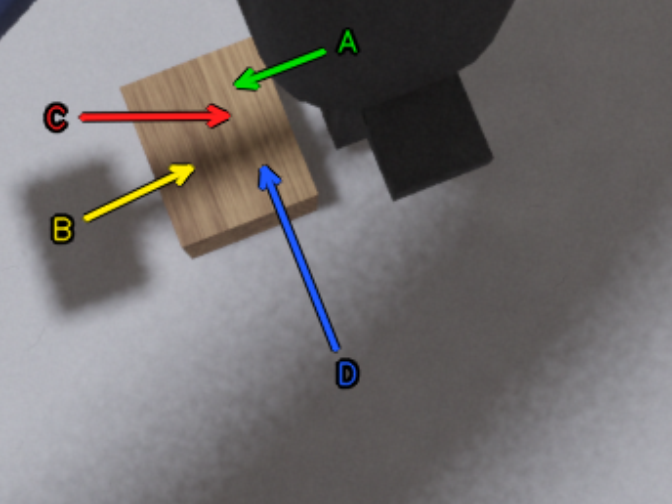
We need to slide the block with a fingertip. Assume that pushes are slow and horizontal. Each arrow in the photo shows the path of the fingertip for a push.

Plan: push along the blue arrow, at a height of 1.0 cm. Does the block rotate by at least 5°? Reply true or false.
true

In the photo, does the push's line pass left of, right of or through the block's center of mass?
Right of it

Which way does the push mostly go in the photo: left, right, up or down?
up

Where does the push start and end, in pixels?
From (335, 348) to (264, 169)
